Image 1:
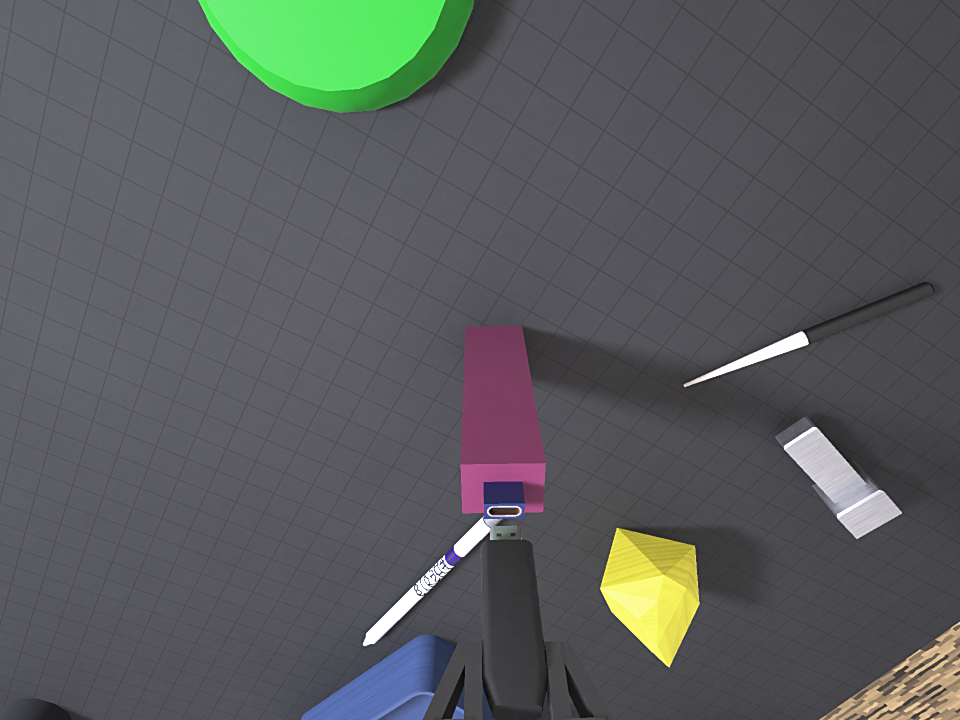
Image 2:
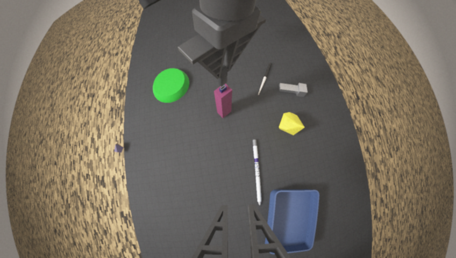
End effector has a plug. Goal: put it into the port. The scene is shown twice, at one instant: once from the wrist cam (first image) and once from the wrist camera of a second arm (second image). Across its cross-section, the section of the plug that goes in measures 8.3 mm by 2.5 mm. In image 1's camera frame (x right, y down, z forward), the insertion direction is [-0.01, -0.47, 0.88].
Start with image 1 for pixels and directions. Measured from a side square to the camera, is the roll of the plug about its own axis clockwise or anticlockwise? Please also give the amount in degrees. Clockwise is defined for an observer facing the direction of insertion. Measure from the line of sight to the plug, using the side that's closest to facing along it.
clockwise, 3 degrees
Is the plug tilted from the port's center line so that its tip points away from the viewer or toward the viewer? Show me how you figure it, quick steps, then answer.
If it were straight, the plug would be seen about 45° from end-on
It's seen about 47° from end-on
Its tail end leans 47 - 45 = 2° away from the viewer, so its tip points toward the viewer
Answer: toward
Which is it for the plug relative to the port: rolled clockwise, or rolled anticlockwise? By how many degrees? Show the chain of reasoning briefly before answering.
Across its tip, its midline runs from (489, 528) to (520, 528)
Matched to the port, that would run from (489, 528) to (520, 528)
So it's rolled about 0°
Answer: 0 degrees
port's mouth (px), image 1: (504, 511)
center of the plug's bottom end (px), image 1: (505, 528)
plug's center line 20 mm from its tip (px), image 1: (509, 593)
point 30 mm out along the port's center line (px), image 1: (510, 602)
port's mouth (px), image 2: (222, 87)
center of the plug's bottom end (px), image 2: (222, 85)
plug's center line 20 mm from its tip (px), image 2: (222, 78)
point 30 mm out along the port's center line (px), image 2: (222, 77)
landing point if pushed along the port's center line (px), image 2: (222, 87)
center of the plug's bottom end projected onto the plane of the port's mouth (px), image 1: (504, 510)
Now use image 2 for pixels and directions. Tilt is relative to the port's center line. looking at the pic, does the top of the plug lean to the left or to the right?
right
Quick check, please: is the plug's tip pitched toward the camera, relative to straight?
No
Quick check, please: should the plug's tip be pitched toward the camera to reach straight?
Yes
